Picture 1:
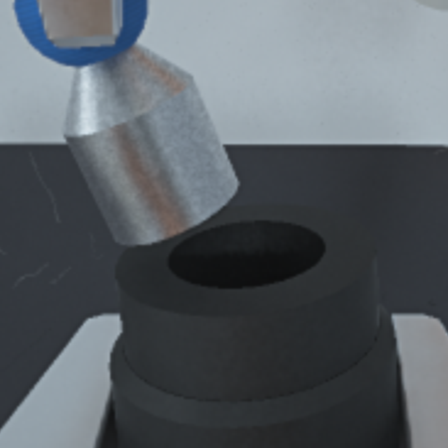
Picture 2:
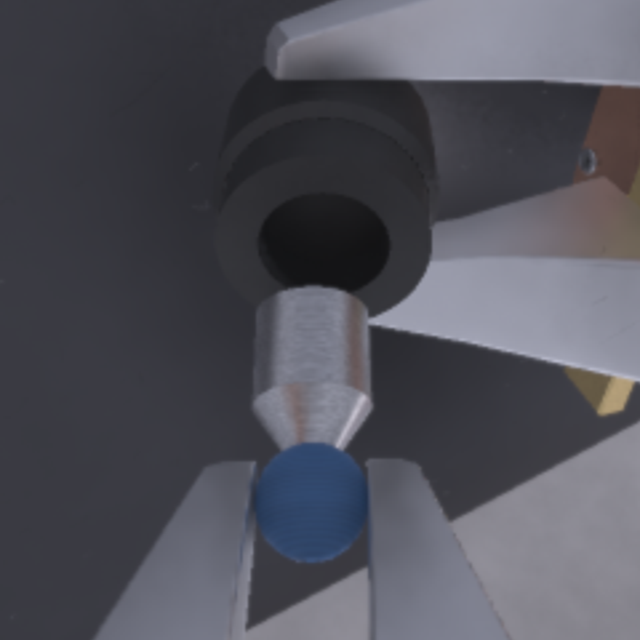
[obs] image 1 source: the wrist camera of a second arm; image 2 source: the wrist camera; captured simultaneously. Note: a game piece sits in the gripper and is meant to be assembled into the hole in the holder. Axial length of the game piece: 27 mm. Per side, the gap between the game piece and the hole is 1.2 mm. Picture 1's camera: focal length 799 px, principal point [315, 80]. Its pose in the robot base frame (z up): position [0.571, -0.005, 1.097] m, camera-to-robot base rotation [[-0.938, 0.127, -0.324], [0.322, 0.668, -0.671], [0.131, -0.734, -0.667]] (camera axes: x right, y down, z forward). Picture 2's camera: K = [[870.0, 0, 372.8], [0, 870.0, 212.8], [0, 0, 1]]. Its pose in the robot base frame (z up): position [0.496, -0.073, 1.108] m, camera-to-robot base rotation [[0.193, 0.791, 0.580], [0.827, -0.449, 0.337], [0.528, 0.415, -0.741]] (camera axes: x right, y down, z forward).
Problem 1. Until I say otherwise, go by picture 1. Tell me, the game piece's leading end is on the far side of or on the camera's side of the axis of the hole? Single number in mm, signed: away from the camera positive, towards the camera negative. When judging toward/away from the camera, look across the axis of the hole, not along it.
1.4

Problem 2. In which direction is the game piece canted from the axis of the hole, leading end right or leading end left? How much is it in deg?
17.4° right

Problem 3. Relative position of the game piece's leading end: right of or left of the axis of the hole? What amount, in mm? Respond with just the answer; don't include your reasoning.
6.0 mm left

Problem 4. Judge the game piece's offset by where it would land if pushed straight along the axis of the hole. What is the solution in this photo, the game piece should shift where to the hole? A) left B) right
B
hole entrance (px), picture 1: [247, 251]
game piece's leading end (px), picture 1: [178, 211]
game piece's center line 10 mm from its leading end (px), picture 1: [134, 117]
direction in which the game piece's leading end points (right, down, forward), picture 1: [0.35, 0.90, 0.27]
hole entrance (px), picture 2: [324, 247]
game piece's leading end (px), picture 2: [312, 312]
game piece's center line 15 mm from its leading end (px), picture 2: [312, 440]
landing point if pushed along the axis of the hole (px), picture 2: [313, 288]
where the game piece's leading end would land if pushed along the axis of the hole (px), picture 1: [182, 253]

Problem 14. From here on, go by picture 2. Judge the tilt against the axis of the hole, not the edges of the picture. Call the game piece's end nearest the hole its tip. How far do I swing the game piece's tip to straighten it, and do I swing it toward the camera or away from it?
17.2°, away from the camera

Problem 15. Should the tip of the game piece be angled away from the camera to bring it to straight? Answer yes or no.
yes
